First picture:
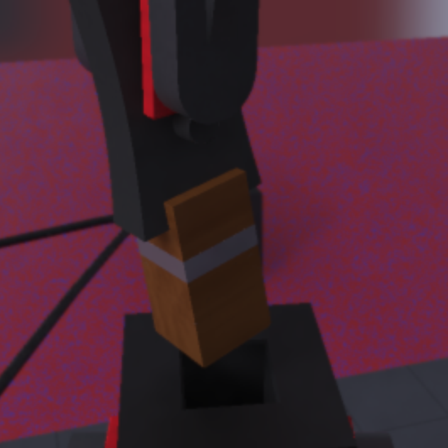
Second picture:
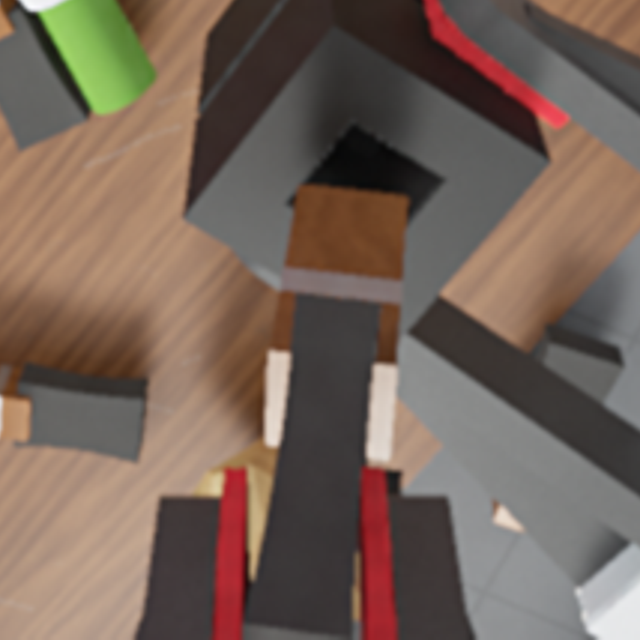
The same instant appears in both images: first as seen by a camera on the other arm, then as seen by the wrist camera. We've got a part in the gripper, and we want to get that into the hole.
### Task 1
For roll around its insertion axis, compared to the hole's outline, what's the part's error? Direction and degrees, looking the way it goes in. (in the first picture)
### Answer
Counterclockwise 32°

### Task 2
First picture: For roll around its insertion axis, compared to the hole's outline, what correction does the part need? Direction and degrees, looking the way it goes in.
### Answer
Clockwise 32°

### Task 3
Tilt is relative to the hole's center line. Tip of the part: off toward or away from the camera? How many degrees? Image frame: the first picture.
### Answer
Toward, 2°

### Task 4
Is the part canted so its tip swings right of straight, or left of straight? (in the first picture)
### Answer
Right

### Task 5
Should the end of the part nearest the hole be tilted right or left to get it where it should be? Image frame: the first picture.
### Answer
left

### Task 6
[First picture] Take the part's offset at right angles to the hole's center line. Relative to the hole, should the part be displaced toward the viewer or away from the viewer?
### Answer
Toward the viewer

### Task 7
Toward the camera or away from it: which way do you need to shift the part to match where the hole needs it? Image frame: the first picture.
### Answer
Toward

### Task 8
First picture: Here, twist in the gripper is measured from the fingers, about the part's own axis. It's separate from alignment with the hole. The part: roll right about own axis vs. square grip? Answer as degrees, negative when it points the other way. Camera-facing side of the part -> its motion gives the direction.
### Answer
-2
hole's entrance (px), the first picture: [227, 372]
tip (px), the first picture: [213, 330]
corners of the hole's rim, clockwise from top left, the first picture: [182, 346], [264, 341], [276, 400], [185, 407]
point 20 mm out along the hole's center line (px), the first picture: [226, 208]
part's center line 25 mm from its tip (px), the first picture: [174, 119]
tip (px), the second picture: [350, 231]
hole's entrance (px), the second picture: [365, 191]
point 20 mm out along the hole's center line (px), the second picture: [378, 348]
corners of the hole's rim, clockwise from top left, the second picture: [352, 124], [442, 179], [378, 256], [289, 203]
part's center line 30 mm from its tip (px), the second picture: [312, 549]
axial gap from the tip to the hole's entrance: 4.8 mm
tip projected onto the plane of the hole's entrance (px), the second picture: [348, 197]
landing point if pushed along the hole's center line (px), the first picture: [213, 367]

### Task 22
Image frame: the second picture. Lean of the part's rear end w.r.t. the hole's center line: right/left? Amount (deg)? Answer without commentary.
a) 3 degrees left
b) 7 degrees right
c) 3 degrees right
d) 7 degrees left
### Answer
d
